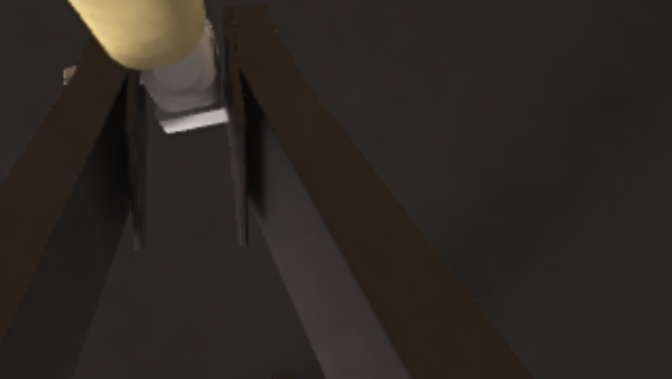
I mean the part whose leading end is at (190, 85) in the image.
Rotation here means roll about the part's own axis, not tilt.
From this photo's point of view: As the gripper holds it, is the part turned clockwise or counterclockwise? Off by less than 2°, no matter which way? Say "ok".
Counterclockwise
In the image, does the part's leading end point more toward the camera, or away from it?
Away
